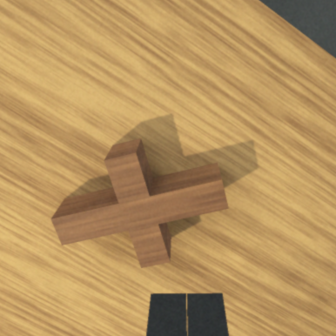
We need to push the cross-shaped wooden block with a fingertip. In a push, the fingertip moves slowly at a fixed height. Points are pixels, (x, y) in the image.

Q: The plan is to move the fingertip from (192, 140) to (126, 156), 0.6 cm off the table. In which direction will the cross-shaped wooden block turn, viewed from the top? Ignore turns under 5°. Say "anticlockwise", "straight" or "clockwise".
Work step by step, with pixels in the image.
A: In the image, it goes mostly left.
The center of mass is at (141, 203). Projected to the push's height, it's at (142, 196).
The push's line passes above the center of mass.
Pushing left, above the center of mass, turns it counterclockwise.
Answer: anticlockwise
